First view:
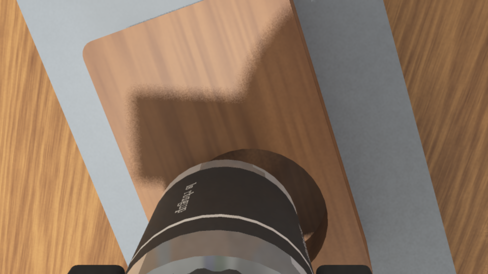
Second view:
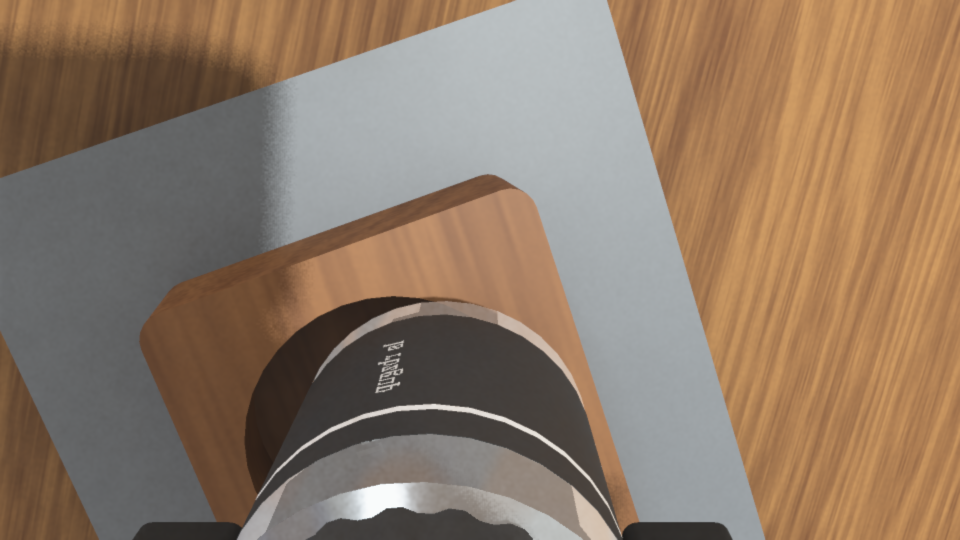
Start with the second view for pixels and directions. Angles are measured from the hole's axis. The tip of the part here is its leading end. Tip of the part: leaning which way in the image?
Right

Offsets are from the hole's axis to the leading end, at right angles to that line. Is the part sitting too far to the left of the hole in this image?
No
